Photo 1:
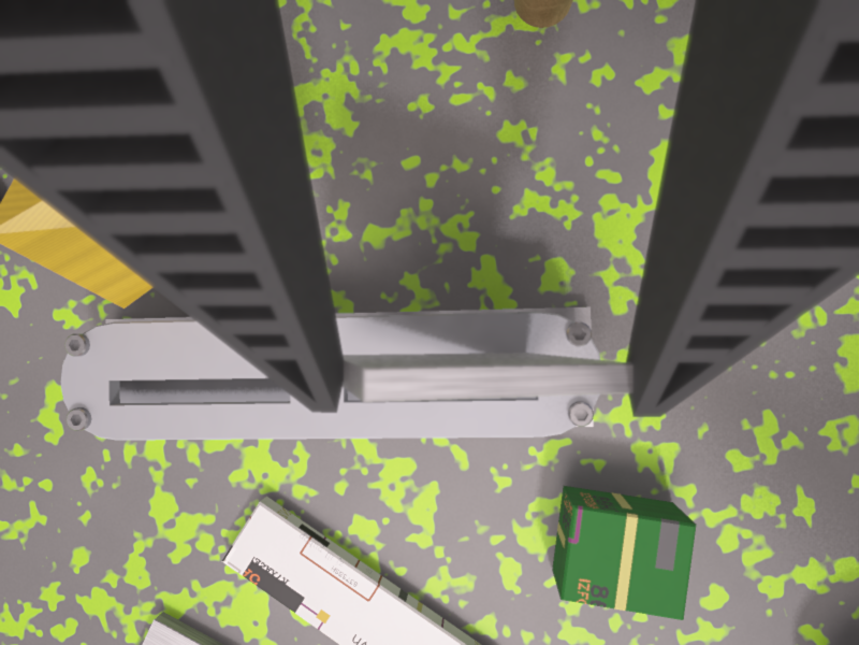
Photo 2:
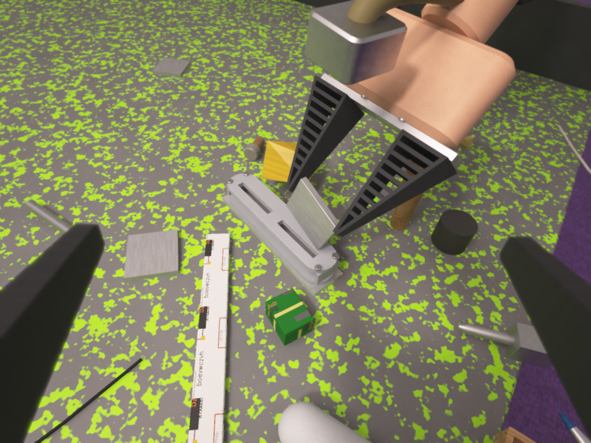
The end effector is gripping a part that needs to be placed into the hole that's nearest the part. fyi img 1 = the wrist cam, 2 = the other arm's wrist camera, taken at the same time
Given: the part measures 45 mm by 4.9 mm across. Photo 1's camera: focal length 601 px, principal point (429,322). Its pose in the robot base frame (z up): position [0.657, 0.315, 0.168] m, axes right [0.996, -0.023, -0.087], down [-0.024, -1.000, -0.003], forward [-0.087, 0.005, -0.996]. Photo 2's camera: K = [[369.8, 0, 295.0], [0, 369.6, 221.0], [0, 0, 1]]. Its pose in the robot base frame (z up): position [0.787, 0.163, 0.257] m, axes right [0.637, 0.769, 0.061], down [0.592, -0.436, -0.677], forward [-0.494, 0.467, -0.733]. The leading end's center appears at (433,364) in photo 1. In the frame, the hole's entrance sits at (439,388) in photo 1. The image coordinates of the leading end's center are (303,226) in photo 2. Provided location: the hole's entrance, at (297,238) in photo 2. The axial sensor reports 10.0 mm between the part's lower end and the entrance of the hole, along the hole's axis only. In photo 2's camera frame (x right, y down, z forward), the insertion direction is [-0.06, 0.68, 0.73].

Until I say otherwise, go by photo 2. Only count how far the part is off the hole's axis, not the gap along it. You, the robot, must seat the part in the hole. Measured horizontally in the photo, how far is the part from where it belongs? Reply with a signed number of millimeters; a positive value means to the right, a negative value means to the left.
+4.2 mm
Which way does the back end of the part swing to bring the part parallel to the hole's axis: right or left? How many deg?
Left, 14.2 degrees
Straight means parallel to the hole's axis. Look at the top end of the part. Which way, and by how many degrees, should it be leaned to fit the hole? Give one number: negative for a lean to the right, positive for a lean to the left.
+14.2°
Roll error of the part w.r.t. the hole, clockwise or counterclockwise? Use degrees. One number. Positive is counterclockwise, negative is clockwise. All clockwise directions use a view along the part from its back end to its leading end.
-1.4
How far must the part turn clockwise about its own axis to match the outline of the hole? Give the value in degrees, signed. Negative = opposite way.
-1.4
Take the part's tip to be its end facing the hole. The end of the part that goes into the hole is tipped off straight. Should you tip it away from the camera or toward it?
toward
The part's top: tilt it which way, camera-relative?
Away from the camera.
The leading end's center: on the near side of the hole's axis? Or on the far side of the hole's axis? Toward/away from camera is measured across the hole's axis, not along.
Far side
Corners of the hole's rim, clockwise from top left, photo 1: (343,376), (537,373), (538,400), (343,402)
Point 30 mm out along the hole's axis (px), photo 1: (428,405)
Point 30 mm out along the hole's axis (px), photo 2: (299,212)
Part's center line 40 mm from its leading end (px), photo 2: (320,203)
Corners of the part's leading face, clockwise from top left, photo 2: (286,205), (290,203), (321,247), (317,250)
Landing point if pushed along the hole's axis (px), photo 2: (302,234)
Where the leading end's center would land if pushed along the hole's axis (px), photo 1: (437,361)
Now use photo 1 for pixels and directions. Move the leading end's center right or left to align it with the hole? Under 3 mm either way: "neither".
neither
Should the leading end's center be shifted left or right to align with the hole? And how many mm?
Right, 0.5 mm
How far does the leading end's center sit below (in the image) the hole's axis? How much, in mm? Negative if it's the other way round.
-6.3
